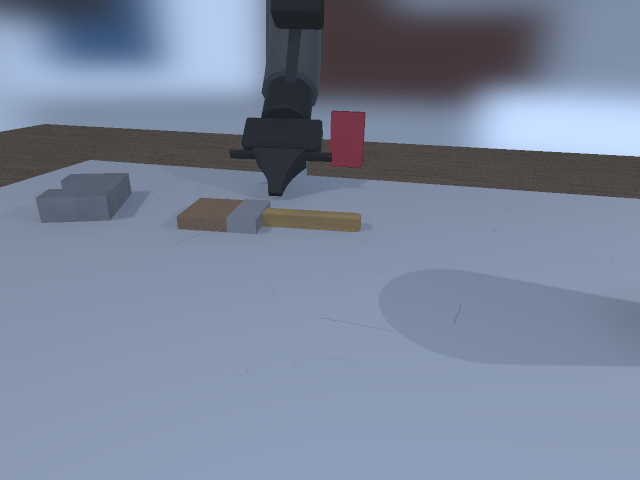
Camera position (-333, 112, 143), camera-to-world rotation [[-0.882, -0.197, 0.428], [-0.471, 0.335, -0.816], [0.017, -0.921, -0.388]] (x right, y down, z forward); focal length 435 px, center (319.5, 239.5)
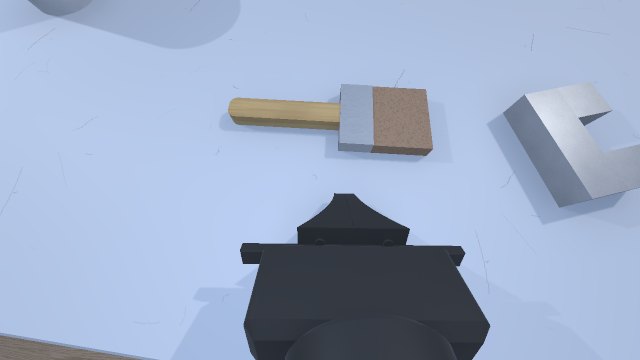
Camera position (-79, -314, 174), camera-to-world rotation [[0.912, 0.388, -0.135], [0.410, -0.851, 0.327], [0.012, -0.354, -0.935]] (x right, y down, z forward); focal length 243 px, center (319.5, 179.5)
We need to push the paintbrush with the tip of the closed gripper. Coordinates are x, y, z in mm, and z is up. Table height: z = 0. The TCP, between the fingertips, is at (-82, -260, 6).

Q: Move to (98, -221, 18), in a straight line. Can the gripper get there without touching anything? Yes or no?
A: Yes

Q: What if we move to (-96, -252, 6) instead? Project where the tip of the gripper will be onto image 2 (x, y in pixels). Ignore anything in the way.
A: (331, 179)

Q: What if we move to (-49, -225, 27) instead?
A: (412, 160)
